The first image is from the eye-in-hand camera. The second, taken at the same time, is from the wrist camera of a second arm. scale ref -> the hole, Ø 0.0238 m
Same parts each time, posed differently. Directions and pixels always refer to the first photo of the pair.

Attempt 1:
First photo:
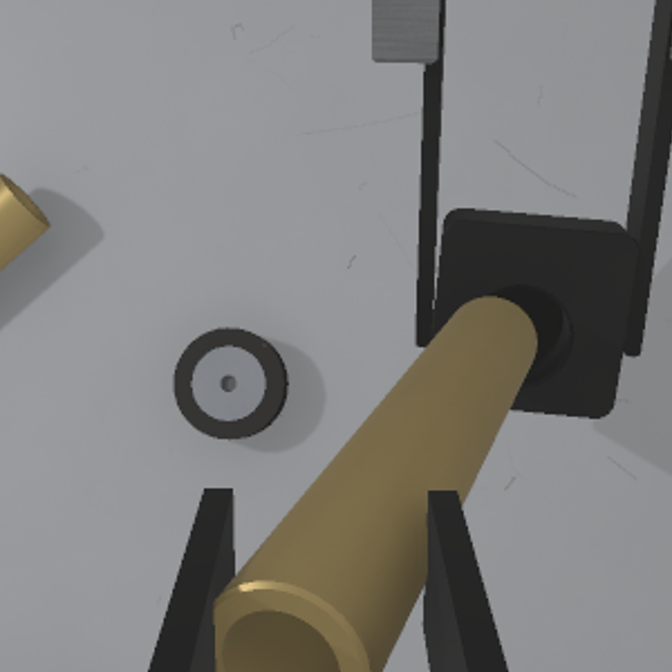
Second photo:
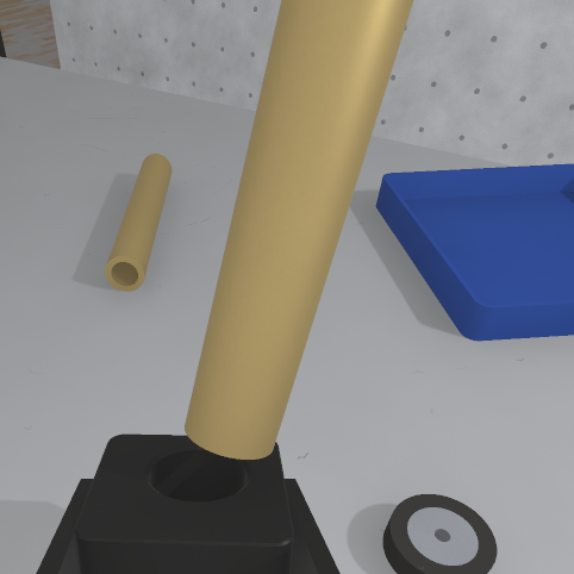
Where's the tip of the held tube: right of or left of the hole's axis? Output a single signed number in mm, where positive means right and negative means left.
-6.5

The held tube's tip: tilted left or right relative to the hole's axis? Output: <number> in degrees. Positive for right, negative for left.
12

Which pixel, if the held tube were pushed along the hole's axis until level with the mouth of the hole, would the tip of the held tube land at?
x=489, y=329

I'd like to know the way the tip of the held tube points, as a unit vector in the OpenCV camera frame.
[0.31, -0.32, 0.90]

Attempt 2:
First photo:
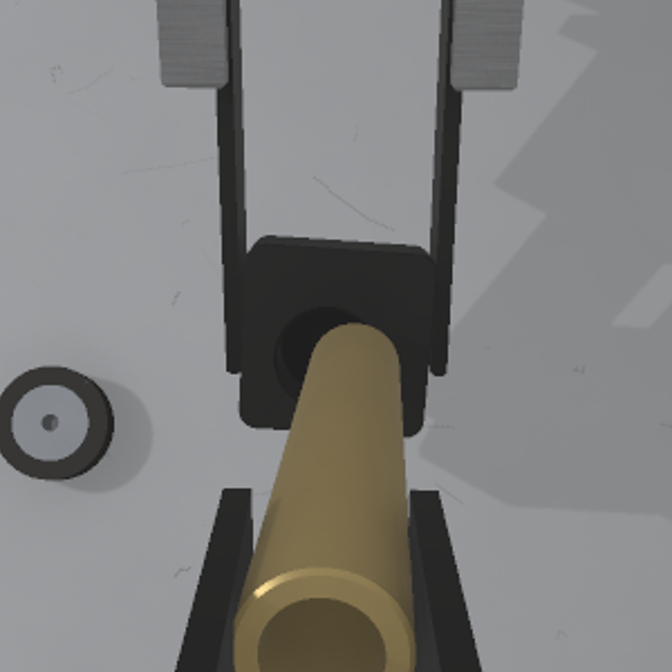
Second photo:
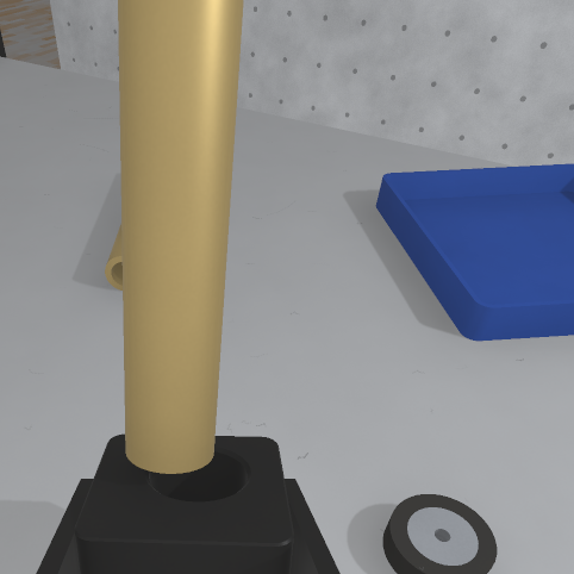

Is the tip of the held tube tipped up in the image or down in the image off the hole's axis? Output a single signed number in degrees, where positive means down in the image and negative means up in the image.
-1

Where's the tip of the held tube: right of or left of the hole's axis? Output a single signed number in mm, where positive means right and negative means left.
6.7

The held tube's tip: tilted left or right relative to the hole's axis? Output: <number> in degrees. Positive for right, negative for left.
3

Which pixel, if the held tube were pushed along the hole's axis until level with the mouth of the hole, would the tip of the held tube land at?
x=354, y=362

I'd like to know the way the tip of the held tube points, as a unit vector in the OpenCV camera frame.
[0.05, -0.26, 0.96]

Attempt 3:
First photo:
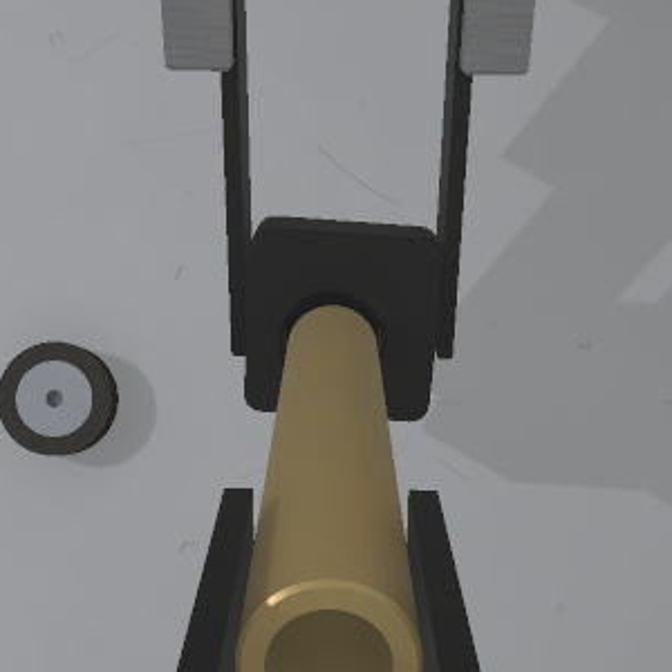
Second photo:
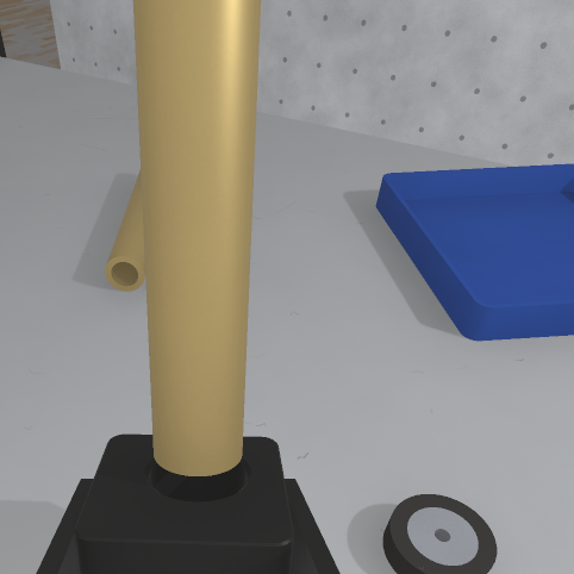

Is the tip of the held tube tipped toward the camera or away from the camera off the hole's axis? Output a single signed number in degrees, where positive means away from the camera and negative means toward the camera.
0

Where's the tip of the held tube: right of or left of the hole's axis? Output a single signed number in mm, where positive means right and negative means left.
0.0

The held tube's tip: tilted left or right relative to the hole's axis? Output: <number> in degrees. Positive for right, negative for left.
0

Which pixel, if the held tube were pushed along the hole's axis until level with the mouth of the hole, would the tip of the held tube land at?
x=332, y=343

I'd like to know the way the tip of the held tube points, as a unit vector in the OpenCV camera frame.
[0.00, -0.30, 0.95]

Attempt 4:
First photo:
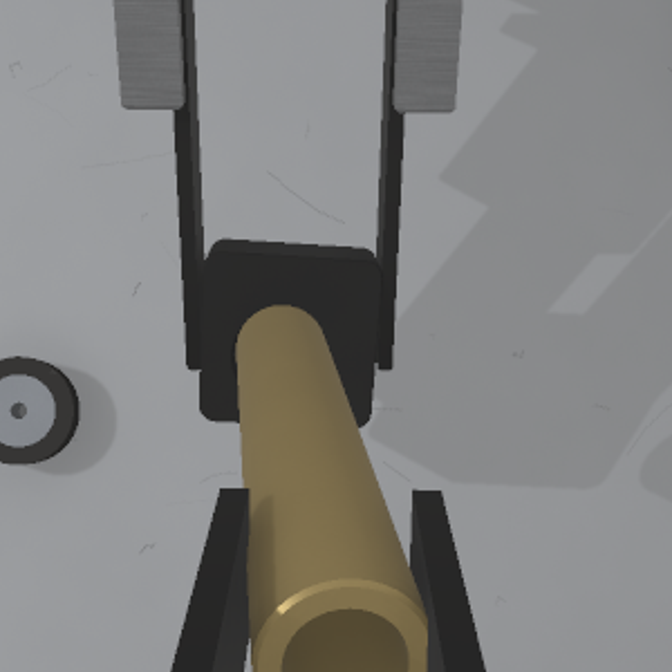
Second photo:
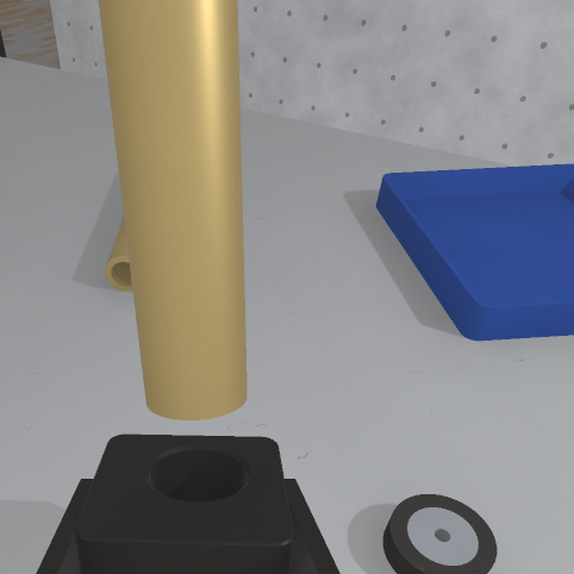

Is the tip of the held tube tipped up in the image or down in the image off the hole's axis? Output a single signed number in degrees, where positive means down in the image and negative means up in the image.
0

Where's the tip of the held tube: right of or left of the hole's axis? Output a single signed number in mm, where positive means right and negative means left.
0.5

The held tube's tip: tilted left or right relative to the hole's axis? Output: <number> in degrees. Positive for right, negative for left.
-4

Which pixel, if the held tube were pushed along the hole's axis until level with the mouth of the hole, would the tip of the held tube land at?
x=282, y=324

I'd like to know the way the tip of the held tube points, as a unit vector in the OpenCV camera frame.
[-0.10, -0.30, 0.95]

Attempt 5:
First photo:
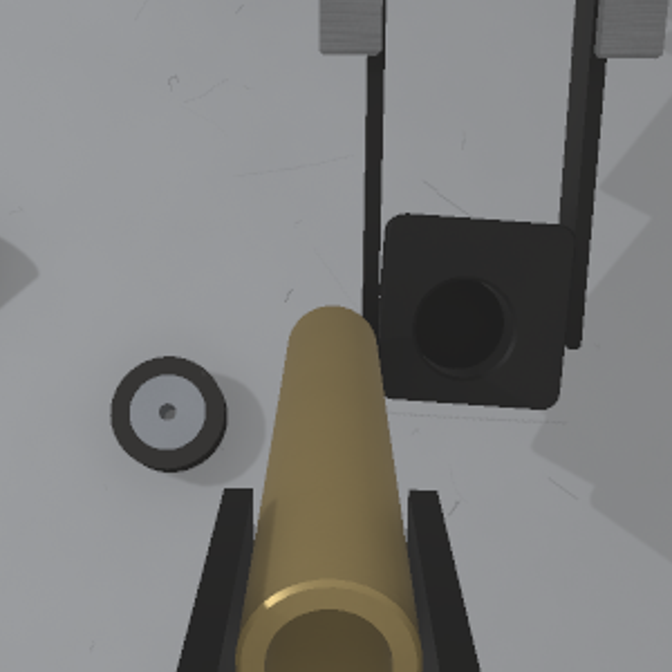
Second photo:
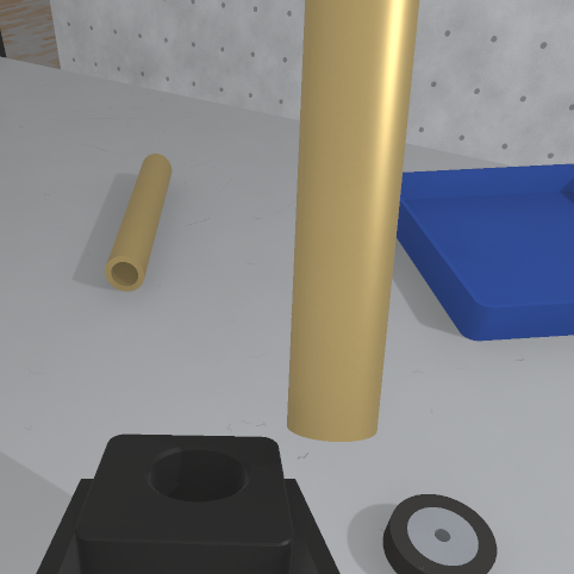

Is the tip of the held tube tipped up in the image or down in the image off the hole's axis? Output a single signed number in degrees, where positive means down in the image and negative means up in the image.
-9

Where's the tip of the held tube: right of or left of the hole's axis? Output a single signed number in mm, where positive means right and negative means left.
-32.2

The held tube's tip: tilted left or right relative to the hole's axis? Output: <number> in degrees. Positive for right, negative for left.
0

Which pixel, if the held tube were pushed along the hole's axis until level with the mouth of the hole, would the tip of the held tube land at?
x=332, y=344

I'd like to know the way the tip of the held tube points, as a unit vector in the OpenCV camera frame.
[0.00, -0.30, 0.95]

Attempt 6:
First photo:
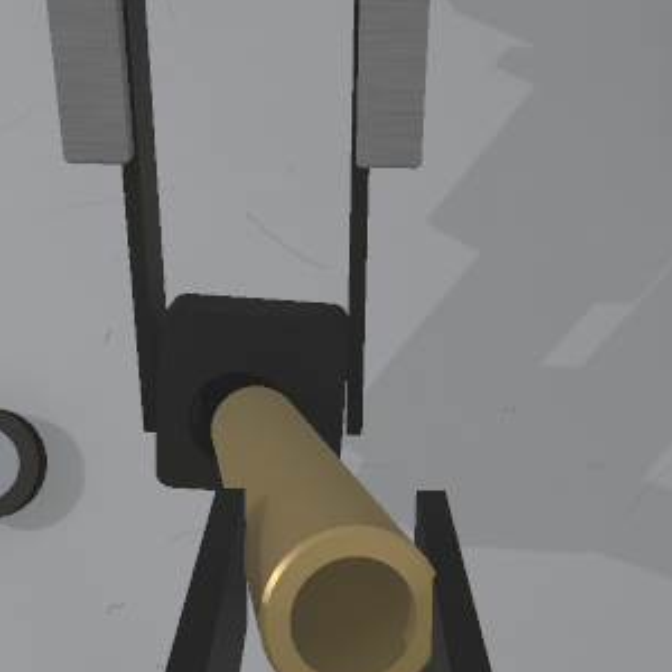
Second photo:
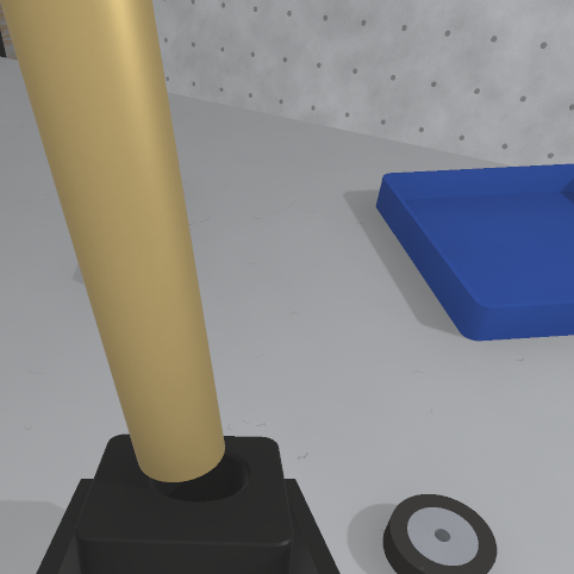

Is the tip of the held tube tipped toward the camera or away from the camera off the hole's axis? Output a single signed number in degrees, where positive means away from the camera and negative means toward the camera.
12

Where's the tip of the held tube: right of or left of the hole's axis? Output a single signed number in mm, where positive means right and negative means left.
3.9

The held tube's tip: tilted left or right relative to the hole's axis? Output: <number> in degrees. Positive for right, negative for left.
-6

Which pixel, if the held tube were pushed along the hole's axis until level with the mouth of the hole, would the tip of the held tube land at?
x=257, y=422

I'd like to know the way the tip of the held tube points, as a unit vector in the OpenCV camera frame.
[-0.16, -0.12, 0.98]
